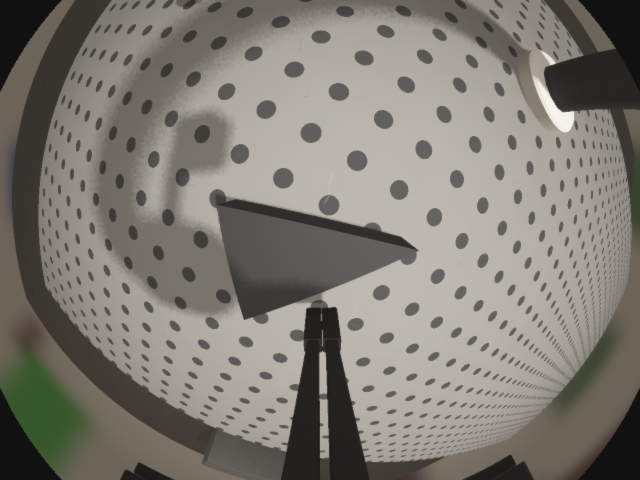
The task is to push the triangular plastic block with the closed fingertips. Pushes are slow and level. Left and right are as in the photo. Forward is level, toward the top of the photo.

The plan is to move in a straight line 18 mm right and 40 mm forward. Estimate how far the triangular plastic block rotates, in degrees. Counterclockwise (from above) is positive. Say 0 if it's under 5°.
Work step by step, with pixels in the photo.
The push goes from (321, 313) to (352, 256).
In the photo, it goes mostly up.
The center of mass is at (293, 254).
The push's line passes right of the center of mass.
Pushing up, right of the center of mass, turns it counterclockwise.
Answer: 20

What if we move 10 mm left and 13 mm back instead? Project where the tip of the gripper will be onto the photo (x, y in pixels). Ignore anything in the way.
(306, 329)

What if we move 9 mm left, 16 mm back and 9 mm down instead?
(308, 324)

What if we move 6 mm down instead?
(321, 308)

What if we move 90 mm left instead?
(198, 306)

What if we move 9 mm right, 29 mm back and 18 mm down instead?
(332, 329)

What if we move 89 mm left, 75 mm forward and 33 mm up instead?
(146, 211)
